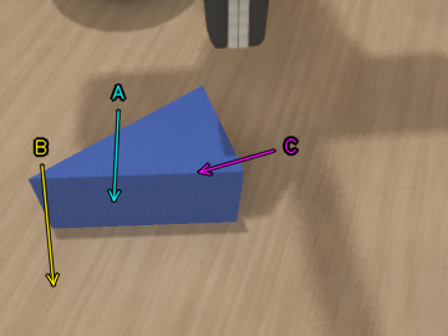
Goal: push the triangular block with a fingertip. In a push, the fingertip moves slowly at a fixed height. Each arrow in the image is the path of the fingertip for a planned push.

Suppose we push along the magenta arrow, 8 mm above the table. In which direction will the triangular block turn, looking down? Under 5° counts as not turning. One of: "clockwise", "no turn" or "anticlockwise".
no turn

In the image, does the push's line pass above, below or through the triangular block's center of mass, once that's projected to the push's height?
Through it

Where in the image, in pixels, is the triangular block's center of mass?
(162, 171)

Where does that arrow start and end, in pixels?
From (274, 150) to (199, 172)
